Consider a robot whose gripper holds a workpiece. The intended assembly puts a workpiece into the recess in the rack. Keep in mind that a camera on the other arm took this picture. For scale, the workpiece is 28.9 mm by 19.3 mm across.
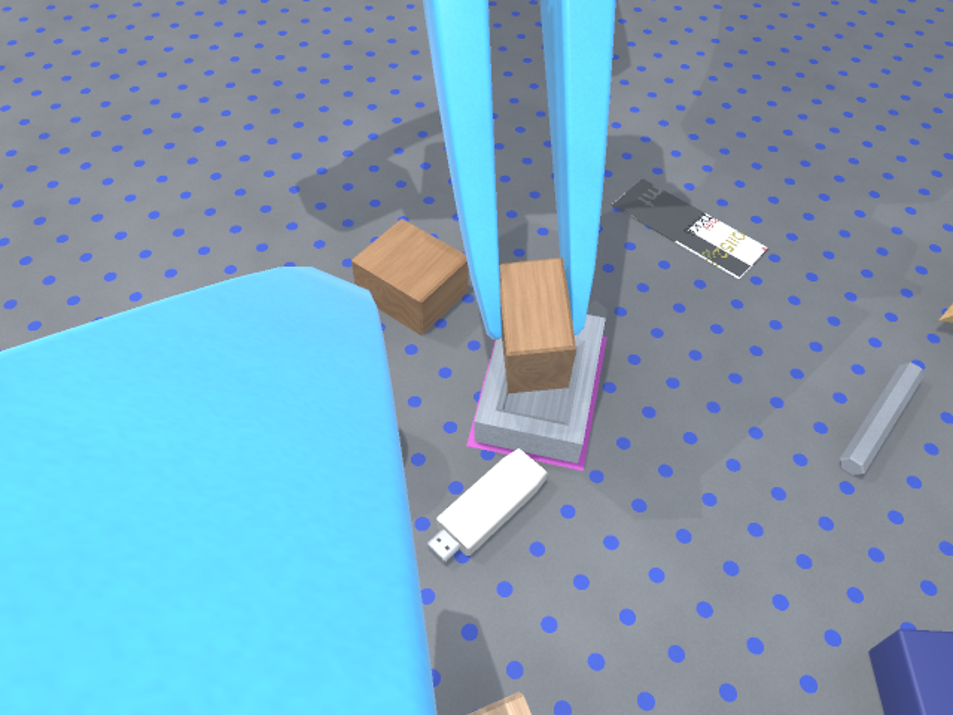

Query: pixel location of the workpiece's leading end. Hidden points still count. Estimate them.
[532, 349]
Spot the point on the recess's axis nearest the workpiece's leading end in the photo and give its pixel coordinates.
[544, 355]
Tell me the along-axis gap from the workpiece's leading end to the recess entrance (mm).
11.9 mm
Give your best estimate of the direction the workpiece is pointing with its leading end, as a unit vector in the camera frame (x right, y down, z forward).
[0.05, 0.36, 0.93]
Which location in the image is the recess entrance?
[541, 374]
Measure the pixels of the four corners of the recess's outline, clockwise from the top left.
[521, 332], [578, 343], [563, 419], [502, 406]
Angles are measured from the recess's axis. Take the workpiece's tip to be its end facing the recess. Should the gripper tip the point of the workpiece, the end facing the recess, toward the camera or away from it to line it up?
Toward the camera
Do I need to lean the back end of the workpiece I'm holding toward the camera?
No.
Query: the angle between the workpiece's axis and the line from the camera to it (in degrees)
22.0°
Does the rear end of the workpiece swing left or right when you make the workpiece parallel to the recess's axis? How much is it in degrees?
Right, 1.0°
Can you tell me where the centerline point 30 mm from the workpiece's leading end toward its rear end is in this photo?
[535, 310]
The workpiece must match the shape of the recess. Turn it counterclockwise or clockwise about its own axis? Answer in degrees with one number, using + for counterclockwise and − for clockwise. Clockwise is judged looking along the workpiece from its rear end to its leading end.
-18.1
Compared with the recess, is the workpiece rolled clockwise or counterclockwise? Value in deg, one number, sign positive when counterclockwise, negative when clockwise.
18.1
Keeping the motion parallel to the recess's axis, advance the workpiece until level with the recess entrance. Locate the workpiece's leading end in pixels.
[530, 368]
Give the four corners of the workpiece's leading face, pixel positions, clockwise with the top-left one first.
[501, 314], [554, 309], [565, 386], [510, 391]
